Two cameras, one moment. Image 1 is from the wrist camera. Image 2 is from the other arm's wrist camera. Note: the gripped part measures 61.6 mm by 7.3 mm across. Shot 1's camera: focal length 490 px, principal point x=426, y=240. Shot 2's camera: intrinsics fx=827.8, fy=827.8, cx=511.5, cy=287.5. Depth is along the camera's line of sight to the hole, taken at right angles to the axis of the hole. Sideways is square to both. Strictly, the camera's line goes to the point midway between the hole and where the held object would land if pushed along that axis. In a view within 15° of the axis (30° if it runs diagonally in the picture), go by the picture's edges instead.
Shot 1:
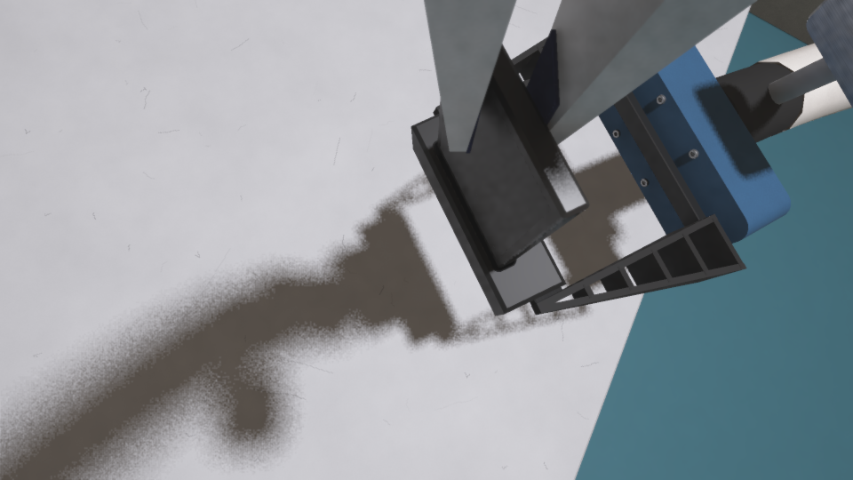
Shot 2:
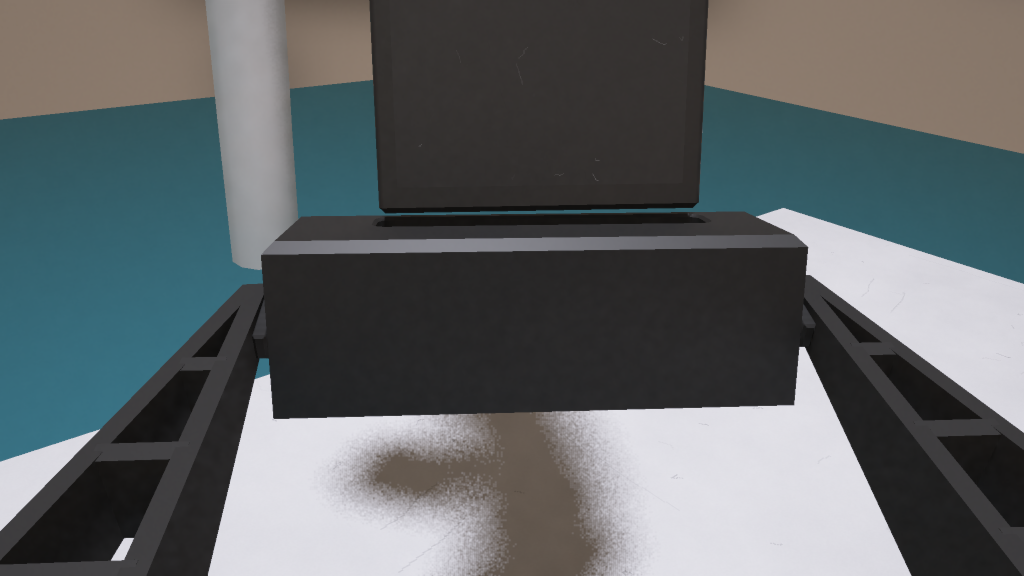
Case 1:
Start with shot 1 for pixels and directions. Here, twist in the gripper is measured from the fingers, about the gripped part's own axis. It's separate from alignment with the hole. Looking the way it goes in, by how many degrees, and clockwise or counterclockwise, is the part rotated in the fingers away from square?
It's rotated 25° counterclockwise away from square.
